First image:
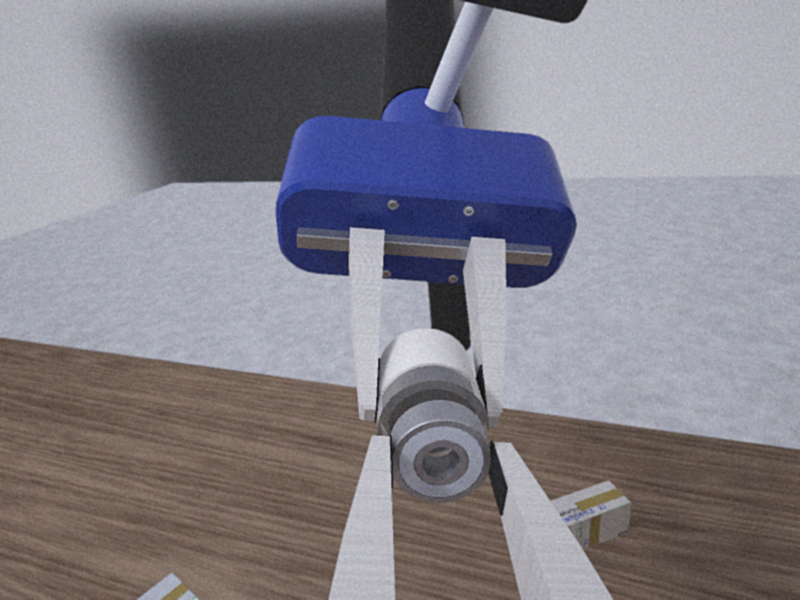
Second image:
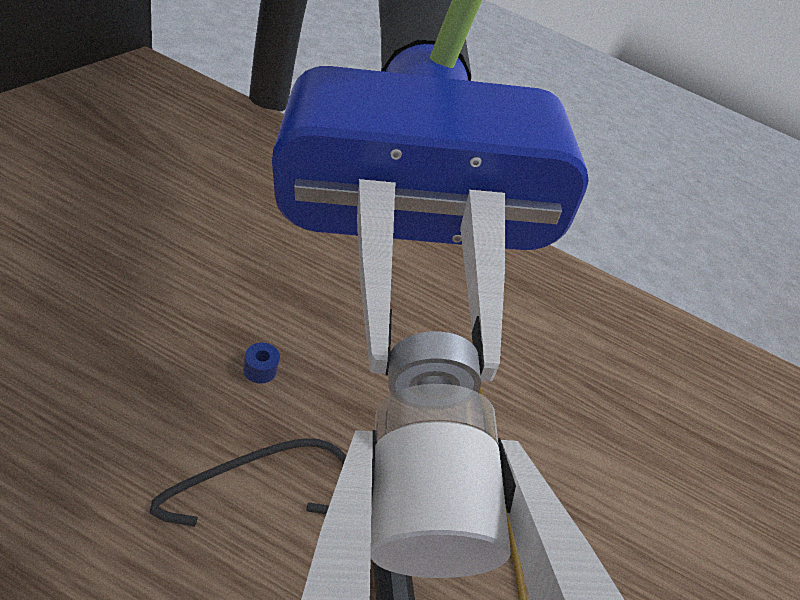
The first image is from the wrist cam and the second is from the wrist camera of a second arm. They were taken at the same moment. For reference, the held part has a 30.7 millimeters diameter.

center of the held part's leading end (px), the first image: (437, 441)
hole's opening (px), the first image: (433, 429)
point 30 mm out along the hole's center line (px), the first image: (442, 489)
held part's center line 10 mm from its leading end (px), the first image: (441, 461)
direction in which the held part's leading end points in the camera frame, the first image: [-0.04, -0.35, 0.94]
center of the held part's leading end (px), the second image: (434, 385)
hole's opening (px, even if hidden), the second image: (435, 416)
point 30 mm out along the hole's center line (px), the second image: (432, 342)
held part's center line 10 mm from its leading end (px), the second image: (433, 360)
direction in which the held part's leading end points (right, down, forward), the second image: [-0.01, 0.74, -0.67]
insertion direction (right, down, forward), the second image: [-0.02, 0.74, -0.67]
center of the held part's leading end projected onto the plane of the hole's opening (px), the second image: (435, 412)
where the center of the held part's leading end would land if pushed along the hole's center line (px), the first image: (434, 423)
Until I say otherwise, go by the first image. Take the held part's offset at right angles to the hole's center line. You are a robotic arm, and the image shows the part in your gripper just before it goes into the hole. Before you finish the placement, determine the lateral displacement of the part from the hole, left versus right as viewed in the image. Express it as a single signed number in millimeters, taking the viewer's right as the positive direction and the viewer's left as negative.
+0.9 mm
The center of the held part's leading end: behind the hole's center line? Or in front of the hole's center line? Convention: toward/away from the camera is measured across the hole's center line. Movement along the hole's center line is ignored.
in front
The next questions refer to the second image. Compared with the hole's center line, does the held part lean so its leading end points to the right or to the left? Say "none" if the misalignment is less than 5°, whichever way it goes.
none
